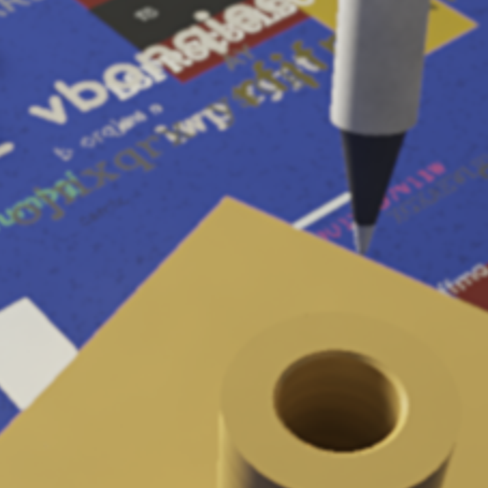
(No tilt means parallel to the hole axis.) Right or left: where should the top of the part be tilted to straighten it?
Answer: right
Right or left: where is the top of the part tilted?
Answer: left
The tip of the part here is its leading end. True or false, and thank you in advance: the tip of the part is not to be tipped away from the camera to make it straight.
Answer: False
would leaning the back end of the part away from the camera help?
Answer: no
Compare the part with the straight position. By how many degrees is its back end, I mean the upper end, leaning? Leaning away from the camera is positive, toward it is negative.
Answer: +16°
